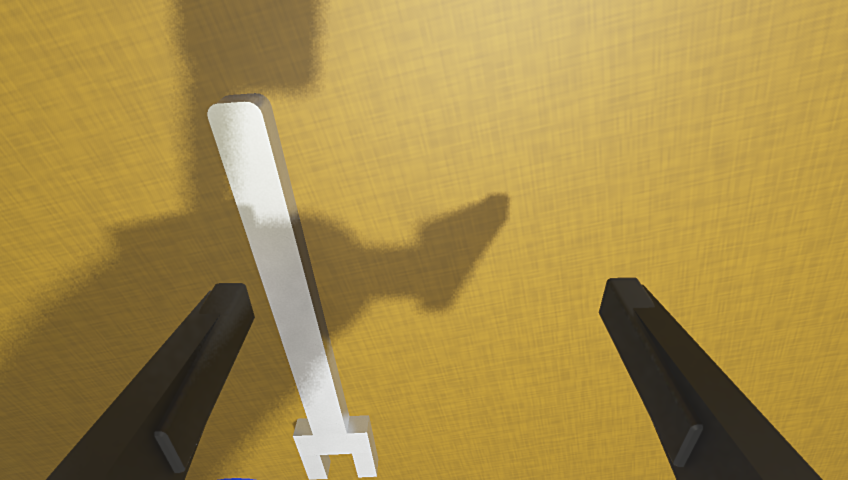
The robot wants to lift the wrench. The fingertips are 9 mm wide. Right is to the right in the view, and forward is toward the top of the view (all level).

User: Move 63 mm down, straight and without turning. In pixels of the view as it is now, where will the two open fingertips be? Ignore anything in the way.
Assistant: (305, 189) and (543, 186)

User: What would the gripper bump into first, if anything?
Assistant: Nothing

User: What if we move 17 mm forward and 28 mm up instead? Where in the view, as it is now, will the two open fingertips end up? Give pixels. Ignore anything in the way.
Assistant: (182, 328) and (674, 321)

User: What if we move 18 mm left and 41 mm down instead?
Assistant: (236, 219) and (504, 215)

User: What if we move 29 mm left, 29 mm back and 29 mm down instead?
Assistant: (208, 311) and (468, 308)

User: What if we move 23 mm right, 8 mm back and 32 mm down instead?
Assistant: (359, 254) and (635, 250)

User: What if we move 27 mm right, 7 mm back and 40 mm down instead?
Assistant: (375, 239) and (639, 235)

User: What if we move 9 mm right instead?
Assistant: (285, 300) and (636, 295)

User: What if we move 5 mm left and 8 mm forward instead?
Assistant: (224, 274) and (589, 269)
